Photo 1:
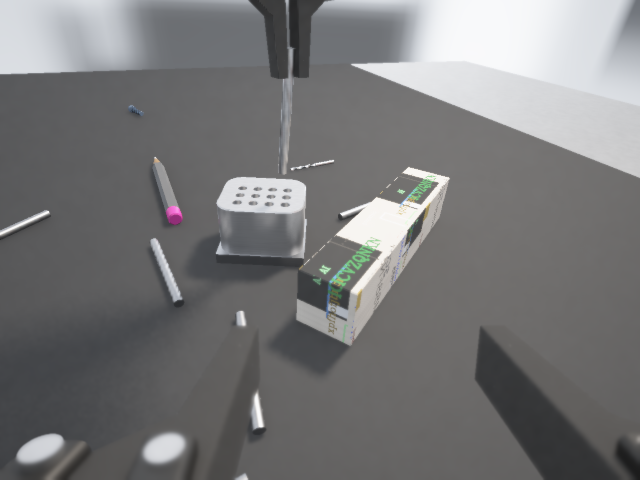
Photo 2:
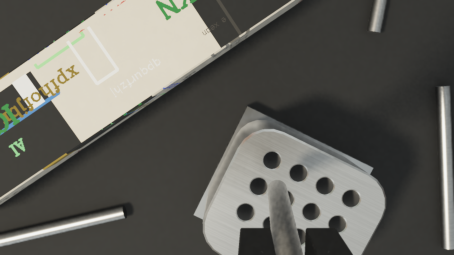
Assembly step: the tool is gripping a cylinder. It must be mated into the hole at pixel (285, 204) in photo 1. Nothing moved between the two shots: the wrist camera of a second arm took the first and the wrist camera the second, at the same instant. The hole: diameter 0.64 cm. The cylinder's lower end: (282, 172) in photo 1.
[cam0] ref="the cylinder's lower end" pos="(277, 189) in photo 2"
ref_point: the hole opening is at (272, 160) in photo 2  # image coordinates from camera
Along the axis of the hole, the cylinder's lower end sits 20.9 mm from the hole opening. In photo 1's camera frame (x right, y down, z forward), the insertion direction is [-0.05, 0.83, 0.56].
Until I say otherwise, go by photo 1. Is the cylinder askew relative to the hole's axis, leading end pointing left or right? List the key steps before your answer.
Leading end at (282, 172)
50 mm back along its center line: (287, 92)
If it were straight, that would be at (282, 92)
The difference has a component of 5.2 px right
At about 1.72 px/mm, that's 5.2 / 1.72 = 3.0 mm
Its back end leans asin(3.0 / 50) = 3° that way, so its leading end points left
Final answer: Left

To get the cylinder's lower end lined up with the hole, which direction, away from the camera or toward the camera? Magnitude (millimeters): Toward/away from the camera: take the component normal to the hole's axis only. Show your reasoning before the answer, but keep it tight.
Leading end at (282, 172), hole at (285, 204)
Gap along the axis ≈ 20.9 mm
Pushed straight in, it lands at (282, 200)
Its miss has a component of 3.6 px away from the camera
Scale that way ≈ 0.71 px/mm
Offset = 3.6 / 0.71 = 5.1 mm
Final answer: Toward, 5.1 mm

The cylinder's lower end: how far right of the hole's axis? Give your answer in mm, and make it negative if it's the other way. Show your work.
Leading end at (282, 172), hole at (285, 204)
Gap along the axis ≈ 20.9 mm
Pushed straight in, it lands at (282, 200)
Its miss has a component of 2.4 px left
Scale that way ≈ 1.48 px/mm
Offset = 2.4 / 1.48 = 1.6 mm
Final answer: -1.6

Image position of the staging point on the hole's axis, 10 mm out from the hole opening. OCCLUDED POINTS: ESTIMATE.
(285, 191)

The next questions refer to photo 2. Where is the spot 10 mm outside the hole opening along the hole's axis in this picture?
(274, 165)

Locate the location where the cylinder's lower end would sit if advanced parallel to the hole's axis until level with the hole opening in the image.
(271, 175)

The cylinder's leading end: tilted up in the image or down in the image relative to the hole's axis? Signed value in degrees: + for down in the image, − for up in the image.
0
